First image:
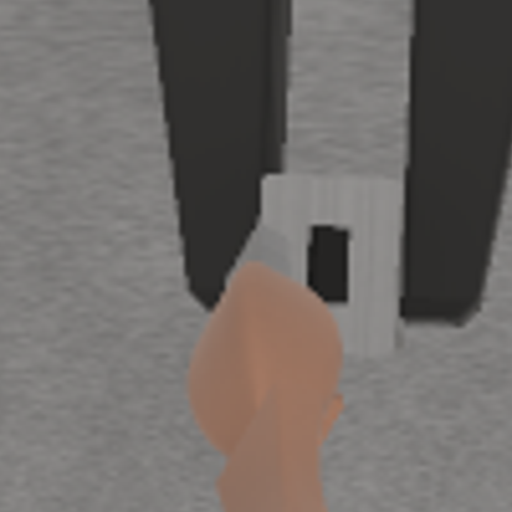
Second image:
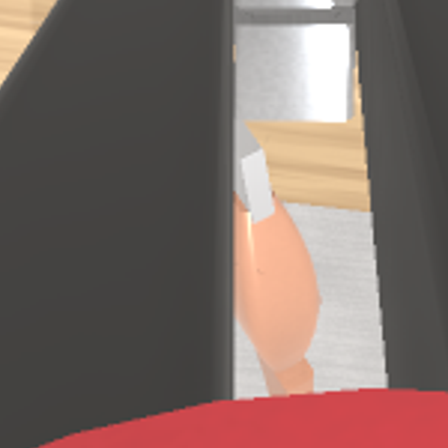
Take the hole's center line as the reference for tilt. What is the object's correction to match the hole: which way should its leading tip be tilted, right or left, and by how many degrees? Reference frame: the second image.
Right, 6 degrees

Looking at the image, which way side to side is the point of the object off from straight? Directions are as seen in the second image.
Left

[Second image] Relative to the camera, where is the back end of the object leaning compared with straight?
Away from the camera

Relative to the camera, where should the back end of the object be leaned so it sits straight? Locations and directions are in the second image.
Toward the camera

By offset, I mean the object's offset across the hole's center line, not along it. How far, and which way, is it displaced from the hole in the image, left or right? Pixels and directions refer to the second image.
4.8 mm left

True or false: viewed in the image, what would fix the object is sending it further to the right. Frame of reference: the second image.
True

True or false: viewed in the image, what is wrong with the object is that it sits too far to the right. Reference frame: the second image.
False
